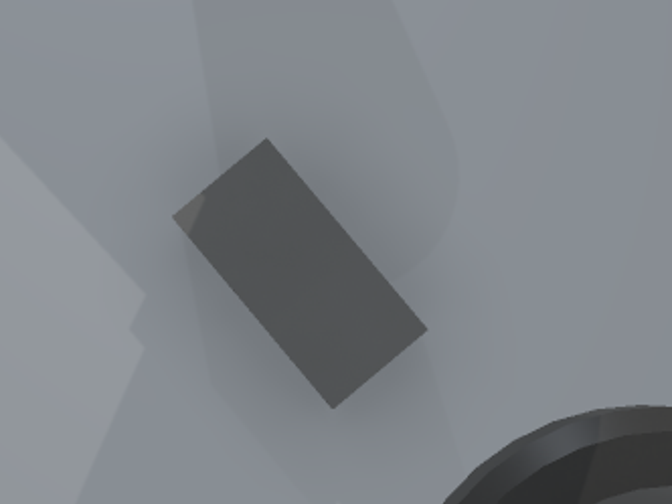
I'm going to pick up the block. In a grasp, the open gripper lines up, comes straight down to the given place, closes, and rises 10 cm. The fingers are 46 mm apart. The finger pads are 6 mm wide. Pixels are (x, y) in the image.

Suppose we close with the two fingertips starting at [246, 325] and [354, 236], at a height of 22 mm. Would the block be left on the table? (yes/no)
no
